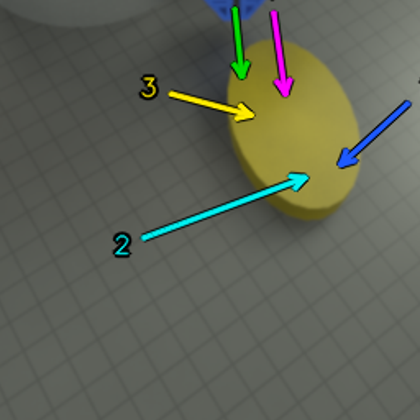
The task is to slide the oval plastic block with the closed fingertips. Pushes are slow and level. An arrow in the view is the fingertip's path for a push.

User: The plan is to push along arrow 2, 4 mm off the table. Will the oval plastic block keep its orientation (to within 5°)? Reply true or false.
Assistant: false
